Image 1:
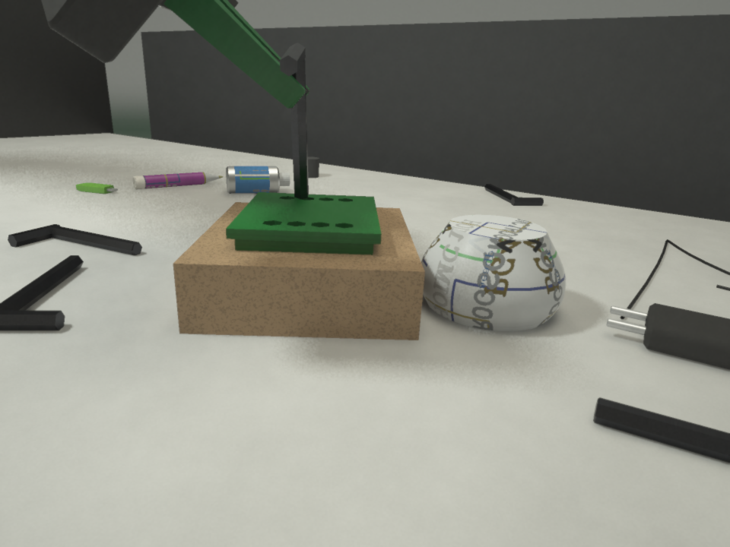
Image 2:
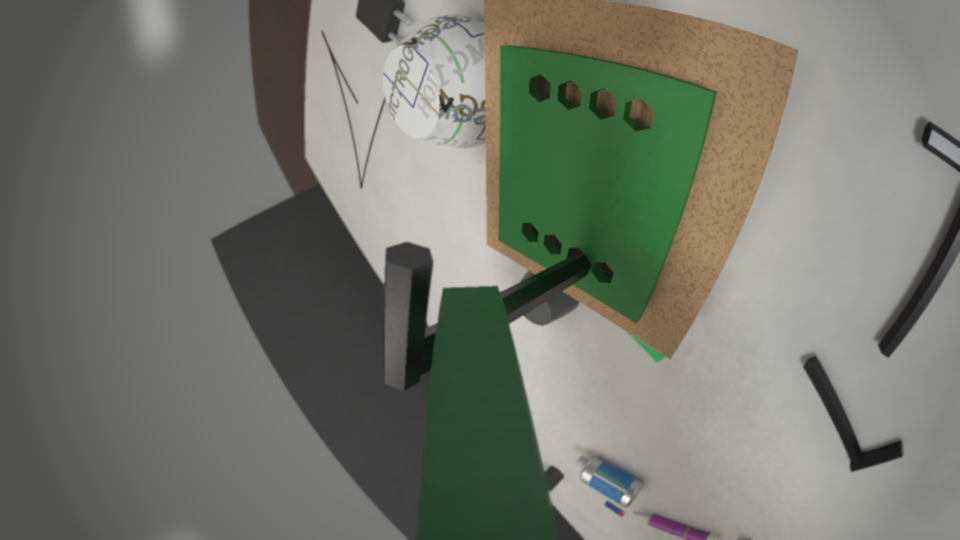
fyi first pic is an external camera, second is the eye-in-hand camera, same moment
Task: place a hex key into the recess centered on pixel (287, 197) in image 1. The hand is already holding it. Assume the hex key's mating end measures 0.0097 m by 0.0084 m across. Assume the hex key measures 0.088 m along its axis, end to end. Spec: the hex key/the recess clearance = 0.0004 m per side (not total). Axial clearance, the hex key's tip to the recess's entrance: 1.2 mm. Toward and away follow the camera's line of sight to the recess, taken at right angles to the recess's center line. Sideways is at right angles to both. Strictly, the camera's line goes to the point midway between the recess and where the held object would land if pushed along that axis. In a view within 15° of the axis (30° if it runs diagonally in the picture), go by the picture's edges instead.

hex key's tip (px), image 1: (301, 196)
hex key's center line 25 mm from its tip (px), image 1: (300, 158)
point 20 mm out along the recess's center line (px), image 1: (286, 165)
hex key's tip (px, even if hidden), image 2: (581, 264)
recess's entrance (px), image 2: (602, 272)
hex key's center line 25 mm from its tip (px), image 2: (546, 284)
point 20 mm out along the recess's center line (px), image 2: (573, 300)
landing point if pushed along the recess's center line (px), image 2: (583, 262)
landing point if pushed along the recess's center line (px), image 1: (301, 198)
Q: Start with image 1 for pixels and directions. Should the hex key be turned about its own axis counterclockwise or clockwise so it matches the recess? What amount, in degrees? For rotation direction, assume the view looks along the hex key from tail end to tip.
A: counterclockwise, 2°
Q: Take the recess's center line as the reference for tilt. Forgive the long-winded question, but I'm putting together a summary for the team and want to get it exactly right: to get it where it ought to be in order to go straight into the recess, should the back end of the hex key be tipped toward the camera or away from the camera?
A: Away
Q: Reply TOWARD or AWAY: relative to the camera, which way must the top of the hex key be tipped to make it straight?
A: AWAY
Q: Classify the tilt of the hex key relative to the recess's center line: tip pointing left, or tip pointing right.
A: right
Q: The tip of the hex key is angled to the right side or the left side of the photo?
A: It is angled to the right side.
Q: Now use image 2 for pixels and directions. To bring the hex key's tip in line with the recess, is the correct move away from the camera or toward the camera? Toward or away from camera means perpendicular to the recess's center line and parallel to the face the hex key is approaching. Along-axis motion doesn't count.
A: toward
